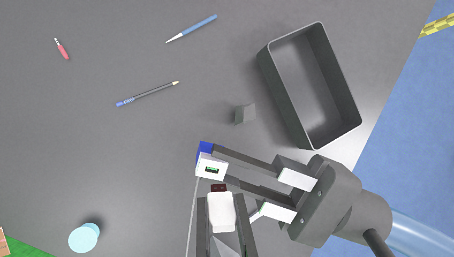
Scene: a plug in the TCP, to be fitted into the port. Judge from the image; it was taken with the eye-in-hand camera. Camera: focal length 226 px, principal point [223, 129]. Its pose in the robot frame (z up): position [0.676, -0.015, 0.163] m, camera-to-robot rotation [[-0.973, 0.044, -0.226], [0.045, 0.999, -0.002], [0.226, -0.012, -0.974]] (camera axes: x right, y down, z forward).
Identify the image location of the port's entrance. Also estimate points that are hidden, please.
[212, 170]
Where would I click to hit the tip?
[218, 186]
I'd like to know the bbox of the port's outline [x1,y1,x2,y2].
[204, 166, 219, 173]
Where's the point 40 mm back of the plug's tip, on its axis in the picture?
[223, 223]
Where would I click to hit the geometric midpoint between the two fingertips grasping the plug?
[220, 204]
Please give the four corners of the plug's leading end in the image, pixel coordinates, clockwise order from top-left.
[210, 184], [225, 183], [225, 188], [210, 189]
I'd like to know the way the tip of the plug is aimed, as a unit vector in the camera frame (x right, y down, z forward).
[-0.10, -0.35, 0.93]
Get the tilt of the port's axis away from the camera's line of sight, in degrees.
31 deg
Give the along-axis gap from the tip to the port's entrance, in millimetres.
29.8 mm
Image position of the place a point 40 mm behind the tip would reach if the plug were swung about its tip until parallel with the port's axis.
[223, 223]
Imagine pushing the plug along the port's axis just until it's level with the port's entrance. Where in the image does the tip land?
[215, 167]
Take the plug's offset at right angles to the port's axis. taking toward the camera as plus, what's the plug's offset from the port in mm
+2.5 mm
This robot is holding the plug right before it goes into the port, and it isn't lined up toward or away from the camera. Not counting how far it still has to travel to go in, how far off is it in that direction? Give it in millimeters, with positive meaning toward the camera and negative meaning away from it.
+2.5 mm
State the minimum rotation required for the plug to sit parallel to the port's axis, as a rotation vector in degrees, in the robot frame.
[0, 0, 0]
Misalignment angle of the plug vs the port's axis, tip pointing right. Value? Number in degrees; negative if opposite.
0
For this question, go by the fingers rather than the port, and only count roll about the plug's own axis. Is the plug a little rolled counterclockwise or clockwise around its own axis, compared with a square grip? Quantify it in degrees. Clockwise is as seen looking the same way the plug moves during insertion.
clockwise, 3 deg
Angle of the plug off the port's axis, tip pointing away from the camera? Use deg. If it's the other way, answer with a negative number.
0
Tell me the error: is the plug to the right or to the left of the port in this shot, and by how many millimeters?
To the right, 3.5 millimeters
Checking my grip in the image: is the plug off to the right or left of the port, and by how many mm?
Right, 3.5 mm
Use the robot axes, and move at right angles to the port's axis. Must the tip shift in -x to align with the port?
no
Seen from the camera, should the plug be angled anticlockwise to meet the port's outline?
No
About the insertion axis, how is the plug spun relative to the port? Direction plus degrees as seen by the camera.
CCW 17°
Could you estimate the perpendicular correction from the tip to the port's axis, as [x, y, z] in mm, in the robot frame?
[3.2, 2.6, -1.4]
